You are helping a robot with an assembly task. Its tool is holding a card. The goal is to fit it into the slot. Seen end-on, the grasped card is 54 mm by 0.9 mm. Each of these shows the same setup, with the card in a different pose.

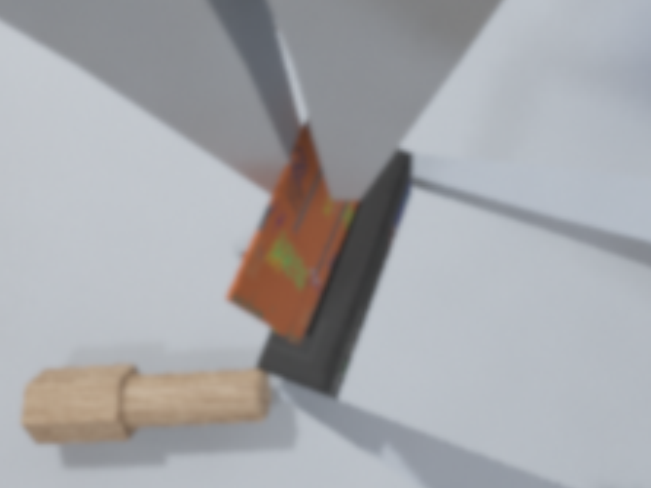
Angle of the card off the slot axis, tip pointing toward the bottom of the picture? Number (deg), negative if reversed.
-1.6

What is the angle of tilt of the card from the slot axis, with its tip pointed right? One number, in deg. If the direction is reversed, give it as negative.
-1.4

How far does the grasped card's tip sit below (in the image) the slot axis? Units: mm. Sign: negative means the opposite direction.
3

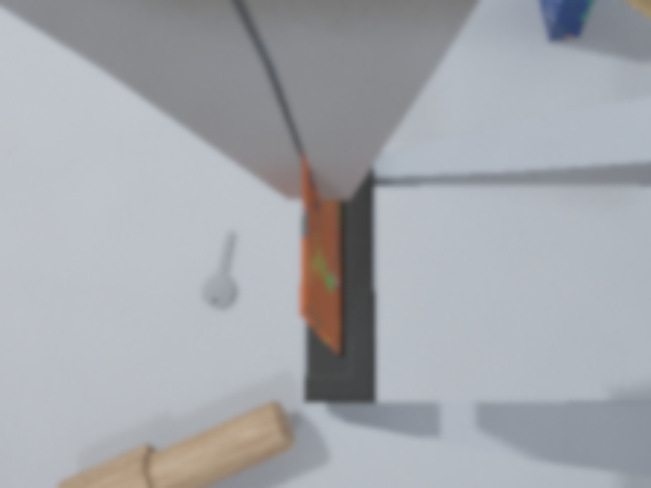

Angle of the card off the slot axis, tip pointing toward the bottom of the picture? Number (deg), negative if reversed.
0.0

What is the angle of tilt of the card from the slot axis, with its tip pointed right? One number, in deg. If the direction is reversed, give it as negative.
0.0

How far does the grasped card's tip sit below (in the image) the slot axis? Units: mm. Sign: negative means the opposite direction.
0

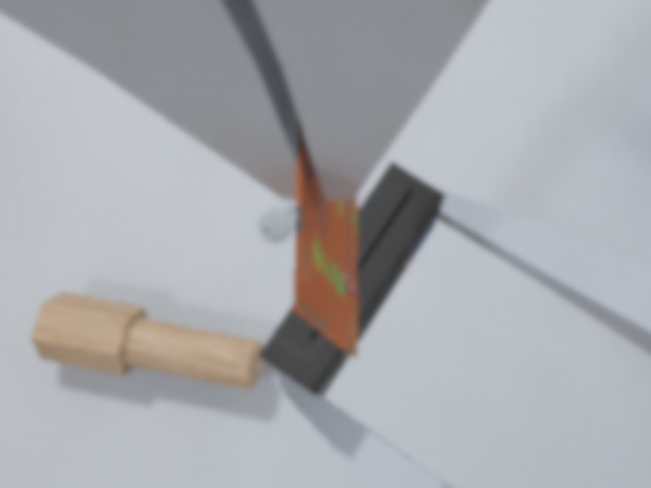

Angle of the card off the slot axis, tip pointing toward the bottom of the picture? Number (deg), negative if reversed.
1.0

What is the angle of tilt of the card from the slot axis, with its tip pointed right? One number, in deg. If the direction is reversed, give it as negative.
3.9

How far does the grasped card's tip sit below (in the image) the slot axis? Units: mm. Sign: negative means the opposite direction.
3

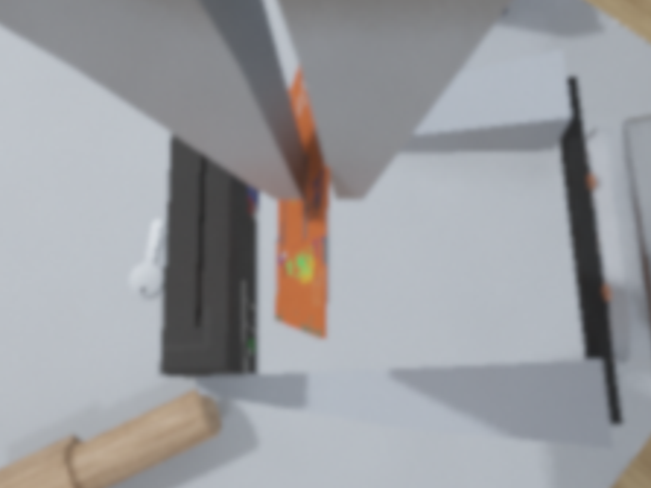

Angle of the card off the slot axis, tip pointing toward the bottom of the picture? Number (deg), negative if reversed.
-7.3

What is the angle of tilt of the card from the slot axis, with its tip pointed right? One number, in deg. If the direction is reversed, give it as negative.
-12.8

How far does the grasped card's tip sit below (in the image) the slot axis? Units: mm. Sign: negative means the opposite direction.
0

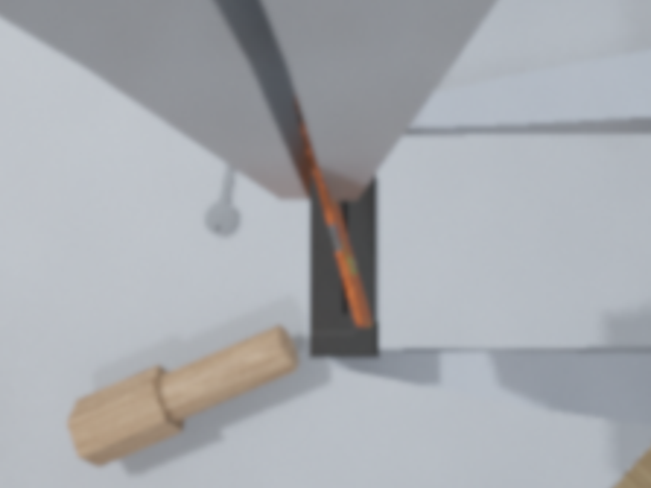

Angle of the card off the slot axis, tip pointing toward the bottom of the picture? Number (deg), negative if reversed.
3.2

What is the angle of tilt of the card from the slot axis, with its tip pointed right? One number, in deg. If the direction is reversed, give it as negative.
0.4

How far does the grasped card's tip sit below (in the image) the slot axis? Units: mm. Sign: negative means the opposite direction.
4
